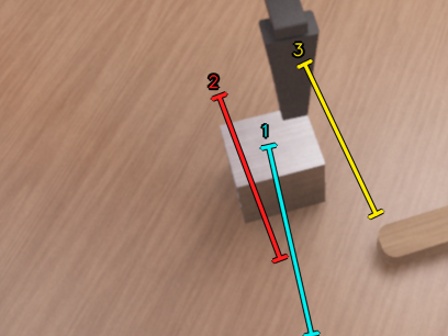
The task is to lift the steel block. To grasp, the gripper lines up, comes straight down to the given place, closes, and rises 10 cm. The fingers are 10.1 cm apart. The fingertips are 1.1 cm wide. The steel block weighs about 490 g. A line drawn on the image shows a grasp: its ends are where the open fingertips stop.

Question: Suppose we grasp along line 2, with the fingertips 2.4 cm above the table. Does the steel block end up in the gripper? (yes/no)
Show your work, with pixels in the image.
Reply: Open fingertips: (219, 96) and (280, 258)
Way in: clear.
The fingers overlap it by 1.4 cm from their tips.
Width at the pads: 3.7 cm
Once gripped, the pads press on it head-on.
Weight: about 490 g
Center of mass: (274, 164), 1.5 cm horizontally from the middle of where it's gripped
The pads can hold that.
Answer: yes
